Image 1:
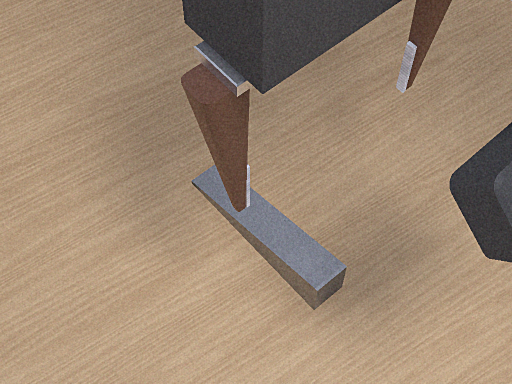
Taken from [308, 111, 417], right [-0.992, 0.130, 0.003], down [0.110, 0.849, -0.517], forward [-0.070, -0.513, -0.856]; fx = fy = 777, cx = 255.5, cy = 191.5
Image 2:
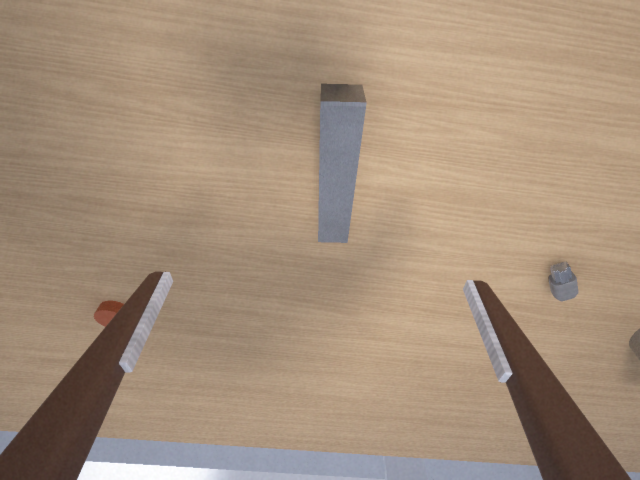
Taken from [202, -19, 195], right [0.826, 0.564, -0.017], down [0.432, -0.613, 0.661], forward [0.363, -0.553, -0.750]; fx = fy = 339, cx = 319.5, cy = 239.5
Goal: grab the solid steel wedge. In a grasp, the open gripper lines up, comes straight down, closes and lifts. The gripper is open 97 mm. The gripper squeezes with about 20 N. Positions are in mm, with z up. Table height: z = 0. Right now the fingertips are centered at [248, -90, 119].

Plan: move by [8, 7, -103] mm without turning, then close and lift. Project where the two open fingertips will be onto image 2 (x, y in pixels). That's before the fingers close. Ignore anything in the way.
[253, 137] and [428, 142]

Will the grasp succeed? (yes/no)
yes

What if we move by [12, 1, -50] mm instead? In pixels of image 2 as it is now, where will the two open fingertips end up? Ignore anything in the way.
[237, 203] and [451, 209]

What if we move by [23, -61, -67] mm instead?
[215, 265] and [376, 270]

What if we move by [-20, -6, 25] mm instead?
[56, 328] and [425, 338]

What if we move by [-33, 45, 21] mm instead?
[29, 150] and [576, 165]
